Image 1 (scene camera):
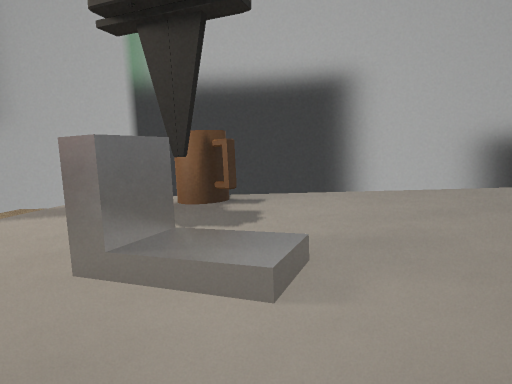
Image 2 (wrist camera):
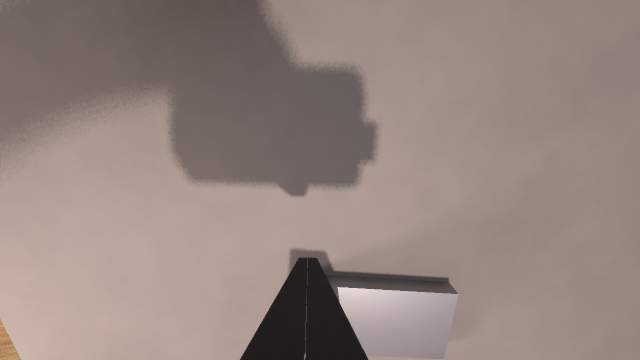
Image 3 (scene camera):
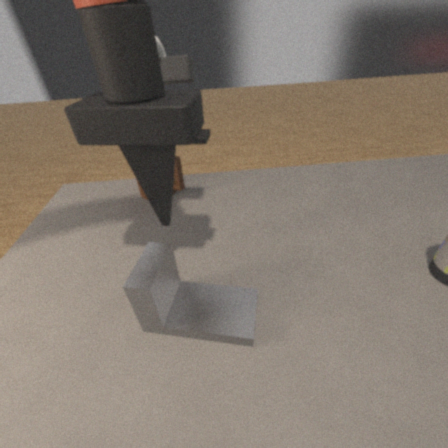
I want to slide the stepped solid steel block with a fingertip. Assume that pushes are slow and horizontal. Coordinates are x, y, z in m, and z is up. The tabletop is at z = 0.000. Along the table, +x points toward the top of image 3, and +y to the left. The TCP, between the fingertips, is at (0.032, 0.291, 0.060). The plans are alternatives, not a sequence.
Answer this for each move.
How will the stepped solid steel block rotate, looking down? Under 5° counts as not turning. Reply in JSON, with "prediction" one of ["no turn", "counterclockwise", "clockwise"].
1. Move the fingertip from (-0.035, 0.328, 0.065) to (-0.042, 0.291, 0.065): {"prediction": "no turn"}
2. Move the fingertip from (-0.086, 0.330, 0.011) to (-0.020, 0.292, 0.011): {"prediction": "clockwise"}
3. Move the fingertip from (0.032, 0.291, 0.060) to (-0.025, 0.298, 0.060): {"prediction": "counterclockwise"}
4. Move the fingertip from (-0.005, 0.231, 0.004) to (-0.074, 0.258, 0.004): {"prediction": "clockwise"}
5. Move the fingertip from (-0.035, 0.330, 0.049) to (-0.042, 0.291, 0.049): {"prediction": "no turn"}
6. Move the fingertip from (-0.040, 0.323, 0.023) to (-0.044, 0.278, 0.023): {"prediction": "no turn"}
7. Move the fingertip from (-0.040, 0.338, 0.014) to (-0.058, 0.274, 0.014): {"prediction": "counterclockwise"}
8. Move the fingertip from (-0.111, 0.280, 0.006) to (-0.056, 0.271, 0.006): {"prediction": "no turn"}
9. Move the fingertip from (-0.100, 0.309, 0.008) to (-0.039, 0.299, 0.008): {"prediction": "clockwise"}
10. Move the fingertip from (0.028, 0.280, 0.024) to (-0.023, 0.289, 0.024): {"prediction": "counterclockwise"}
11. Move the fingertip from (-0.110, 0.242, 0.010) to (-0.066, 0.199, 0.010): {"prediction": "counterclockwise"}
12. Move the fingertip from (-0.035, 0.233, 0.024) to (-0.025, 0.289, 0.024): {"prediction": "counterclockwise"}
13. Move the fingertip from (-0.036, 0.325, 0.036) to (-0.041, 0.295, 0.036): {"prediction": "no turn"}
